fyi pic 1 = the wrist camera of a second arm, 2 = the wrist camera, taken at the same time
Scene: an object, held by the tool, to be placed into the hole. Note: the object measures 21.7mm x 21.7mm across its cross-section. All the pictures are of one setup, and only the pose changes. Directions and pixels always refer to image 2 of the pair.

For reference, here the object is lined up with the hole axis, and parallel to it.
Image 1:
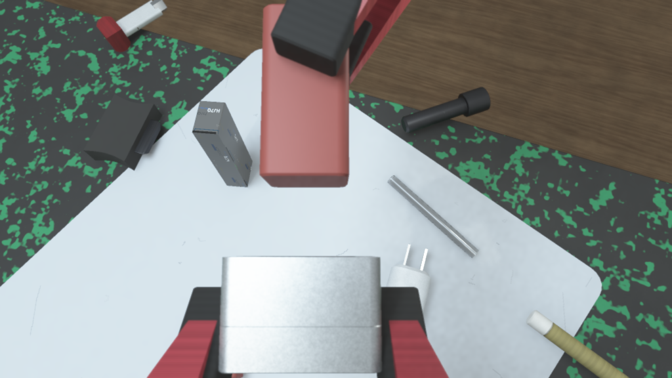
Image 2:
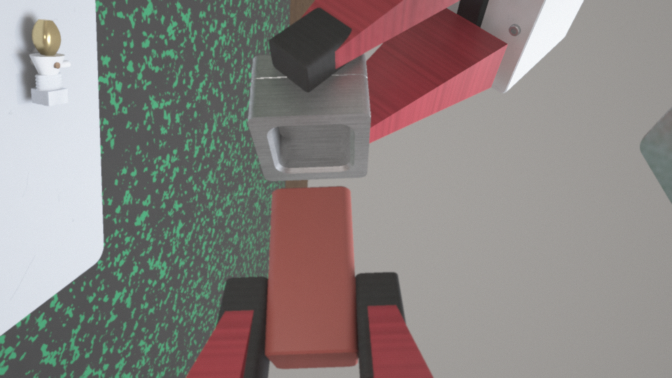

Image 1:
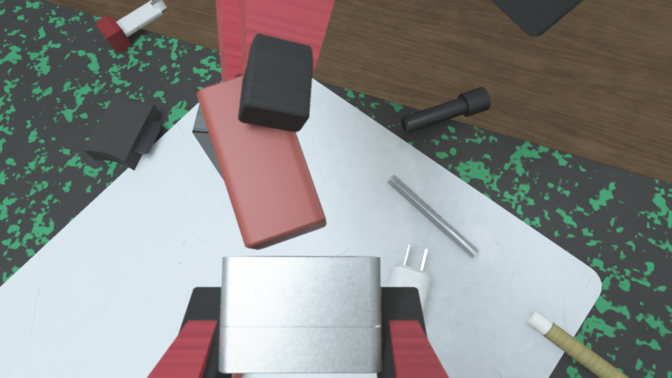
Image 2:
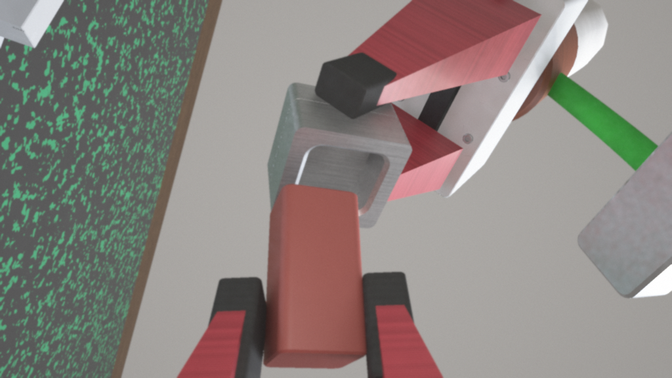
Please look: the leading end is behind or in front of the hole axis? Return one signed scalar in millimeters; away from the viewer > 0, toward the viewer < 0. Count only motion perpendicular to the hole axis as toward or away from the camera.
1.3
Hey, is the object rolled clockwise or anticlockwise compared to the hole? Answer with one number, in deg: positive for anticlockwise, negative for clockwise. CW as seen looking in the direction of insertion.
0.6

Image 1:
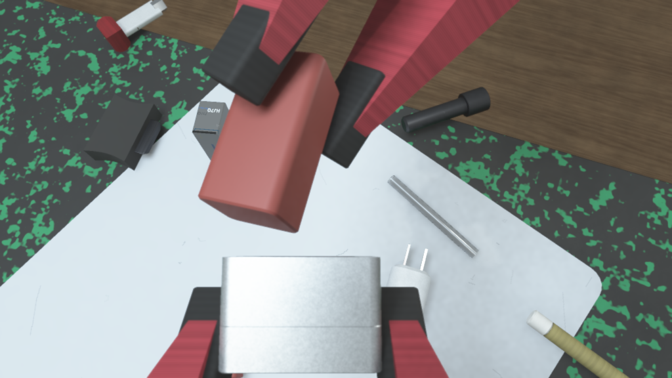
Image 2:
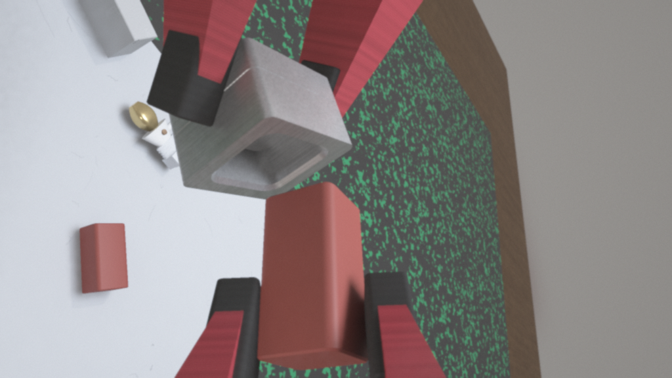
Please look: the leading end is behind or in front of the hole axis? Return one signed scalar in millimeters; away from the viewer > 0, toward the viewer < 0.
12.1
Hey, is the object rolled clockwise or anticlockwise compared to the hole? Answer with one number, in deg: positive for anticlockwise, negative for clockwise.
-14.0

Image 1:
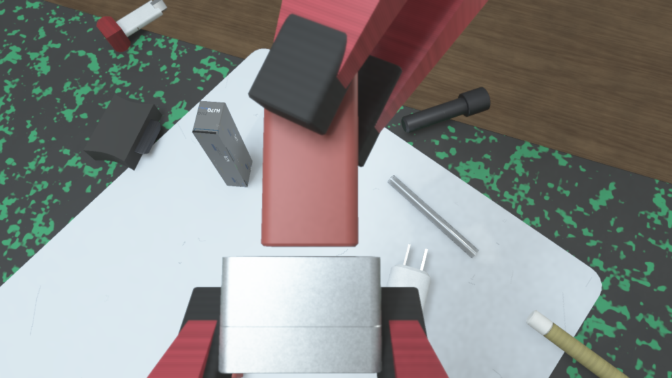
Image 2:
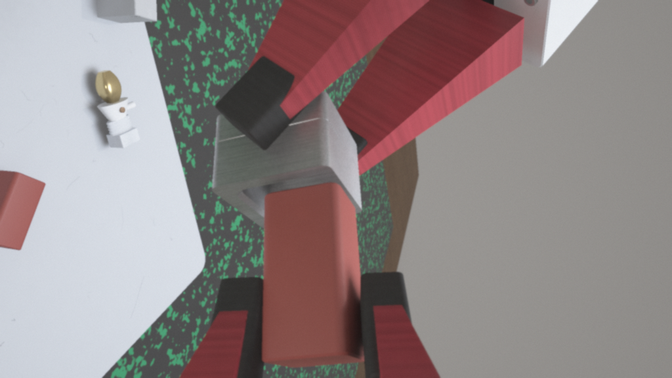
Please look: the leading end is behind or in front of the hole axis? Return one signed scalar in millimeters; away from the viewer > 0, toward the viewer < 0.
-4.4
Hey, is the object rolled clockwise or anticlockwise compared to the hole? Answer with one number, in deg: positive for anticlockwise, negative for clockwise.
-1.7

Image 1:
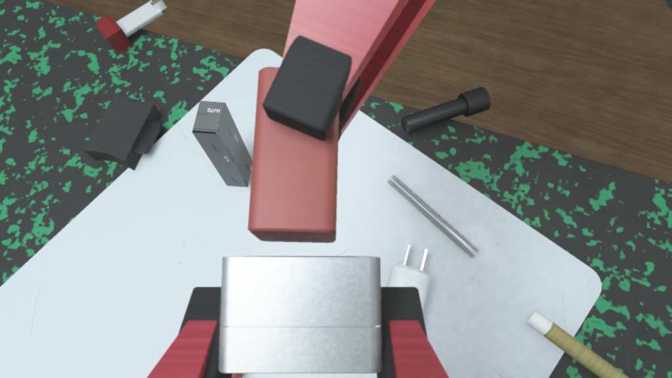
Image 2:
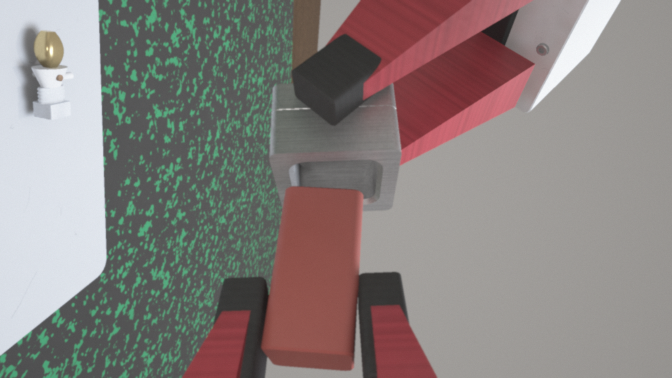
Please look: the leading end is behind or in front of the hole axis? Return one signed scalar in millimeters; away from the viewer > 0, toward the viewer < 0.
3.3
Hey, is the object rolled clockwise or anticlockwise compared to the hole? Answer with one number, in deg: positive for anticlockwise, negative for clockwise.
0.0
